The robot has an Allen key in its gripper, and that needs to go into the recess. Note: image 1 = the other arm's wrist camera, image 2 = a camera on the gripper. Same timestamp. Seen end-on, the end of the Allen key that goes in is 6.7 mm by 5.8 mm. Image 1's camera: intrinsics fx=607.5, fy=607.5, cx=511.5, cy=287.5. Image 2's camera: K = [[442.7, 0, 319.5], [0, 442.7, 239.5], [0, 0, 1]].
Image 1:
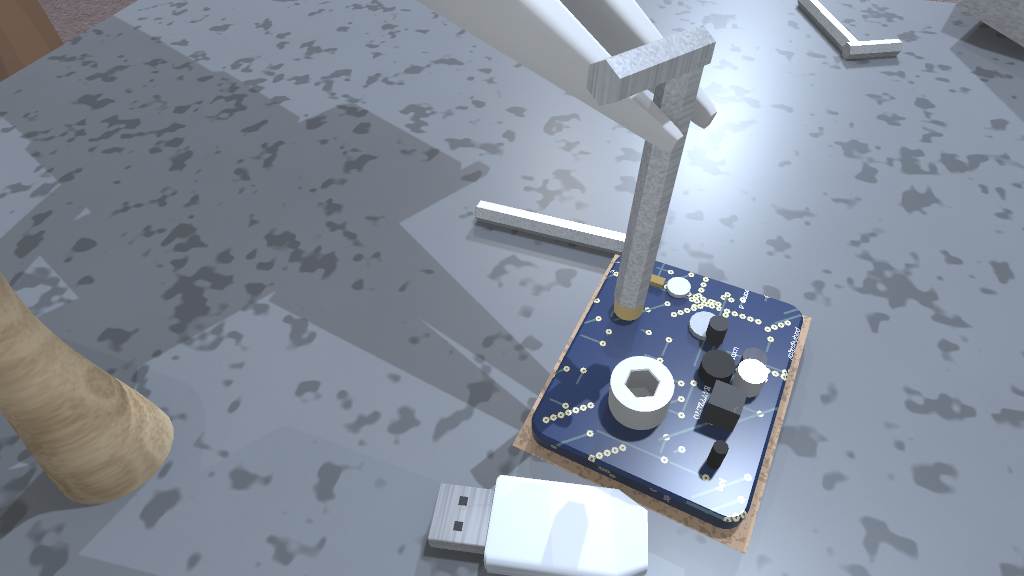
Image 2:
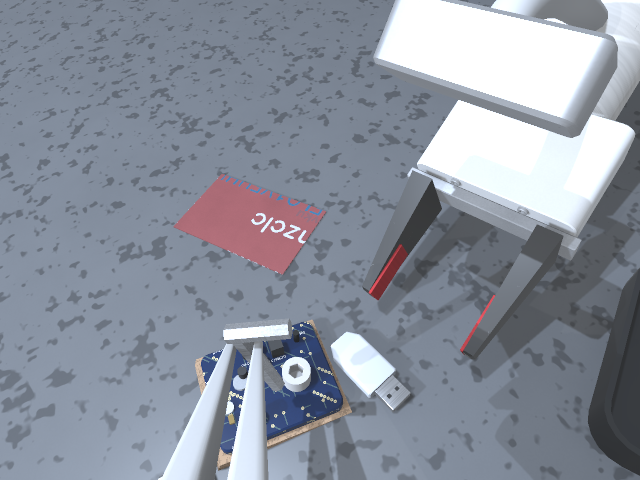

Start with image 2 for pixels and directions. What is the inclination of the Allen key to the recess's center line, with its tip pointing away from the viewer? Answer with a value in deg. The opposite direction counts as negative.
1.1
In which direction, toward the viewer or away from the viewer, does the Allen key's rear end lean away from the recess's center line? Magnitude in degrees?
1.1 degrees toward
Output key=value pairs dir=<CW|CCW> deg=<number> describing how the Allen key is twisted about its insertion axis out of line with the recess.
dir=CW deg=21.3
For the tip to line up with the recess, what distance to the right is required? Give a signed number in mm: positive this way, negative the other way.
9.1
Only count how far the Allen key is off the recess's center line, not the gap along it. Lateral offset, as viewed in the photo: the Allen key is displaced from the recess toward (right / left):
Left
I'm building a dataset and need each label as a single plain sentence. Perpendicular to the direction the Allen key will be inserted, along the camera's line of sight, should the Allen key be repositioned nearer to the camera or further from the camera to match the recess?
It should be repositioned further from the camera.
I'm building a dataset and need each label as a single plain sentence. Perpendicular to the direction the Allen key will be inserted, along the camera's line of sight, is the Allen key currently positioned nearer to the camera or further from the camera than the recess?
It is positioned nearer to the camera.
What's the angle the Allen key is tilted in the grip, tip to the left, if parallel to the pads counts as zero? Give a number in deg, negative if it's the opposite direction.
-10.7
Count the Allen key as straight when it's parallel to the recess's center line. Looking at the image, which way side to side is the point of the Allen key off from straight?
Right
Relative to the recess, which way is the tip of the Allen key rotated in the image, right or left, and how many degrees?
Right, 11.1 degrees
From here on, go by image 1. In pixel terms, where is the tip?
[629, 300]
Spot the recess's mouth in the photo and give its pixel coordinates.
[642, 383]
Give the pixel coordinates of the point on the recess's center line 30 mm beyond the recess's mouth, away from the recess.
[658, 300]
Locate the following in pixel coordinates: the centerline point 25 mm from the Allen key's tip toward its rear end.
[650, 203]
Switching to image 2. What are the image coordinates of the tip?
[277, 384]
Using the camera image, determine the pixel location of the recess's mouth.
[296, 370]
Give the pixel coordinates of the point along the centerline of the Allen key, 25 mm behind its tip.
[260, 363]
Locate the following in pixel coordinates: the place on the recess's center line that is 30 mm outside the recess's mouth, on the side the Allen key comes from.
[293, 341]
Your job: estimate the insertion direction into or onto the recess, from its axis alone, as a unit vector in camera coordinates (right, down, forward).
[0.00, 0.63, 0.77]
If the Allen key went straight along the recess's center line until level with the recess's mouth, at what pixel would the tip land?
[279, 394]
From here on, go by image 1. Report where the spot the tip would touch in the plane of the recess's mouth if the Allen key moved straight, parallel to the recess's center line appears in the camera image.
[624, 332]
